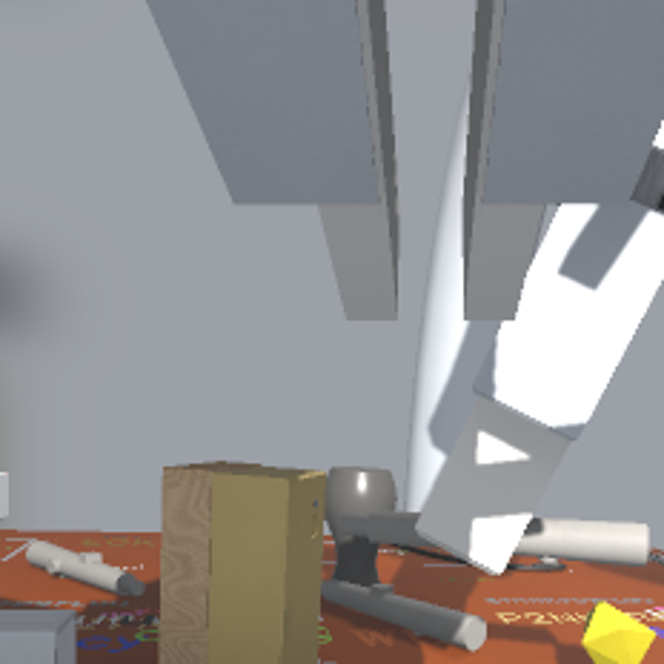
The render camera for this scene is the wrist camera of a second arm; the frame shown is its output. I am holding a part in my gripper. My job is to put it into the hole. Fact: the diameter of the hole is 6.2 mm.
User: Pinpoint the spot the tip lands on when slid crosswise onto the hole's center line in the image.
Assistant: [342, 528]

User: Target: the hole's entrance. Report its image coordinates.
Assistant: [314, 526]

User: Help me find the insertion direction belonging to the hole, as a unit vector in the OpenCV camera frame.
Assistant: [-0.98, -0.08, 0.16]

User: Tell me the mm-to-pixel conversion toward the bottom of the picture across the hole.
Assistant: 3.7

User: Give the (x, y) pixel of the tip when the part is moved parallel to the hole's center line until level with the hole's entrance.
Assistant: [313, 521]

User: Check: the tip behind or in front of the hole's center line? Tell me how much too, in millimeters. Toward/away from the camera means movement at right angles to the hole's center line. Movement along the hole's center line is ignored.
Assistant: Can't tell exactly from this view: somewhere between 7.0 mm in front and 3.0 mm behind. I'd look again from closer, or from another side.

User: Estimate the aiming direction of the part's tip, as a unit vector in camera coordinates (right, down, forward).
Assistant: [-0.99, -0.07, 0.12]

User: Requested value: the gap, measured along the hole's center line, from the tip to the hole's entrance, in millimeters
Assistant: 8.0 mm

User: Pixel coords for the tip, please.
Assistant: [342, 523]

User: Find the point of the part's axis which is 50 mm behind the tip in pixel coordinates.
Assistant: [530, 537]

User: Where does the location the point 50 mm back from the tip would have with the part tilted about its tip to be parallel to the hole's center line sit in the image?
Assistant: [530, 540]

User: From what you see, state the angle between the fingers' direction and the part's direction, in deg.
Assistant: 67 degrees

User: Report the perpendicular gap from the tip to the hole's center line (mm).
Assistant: 1.4 mm
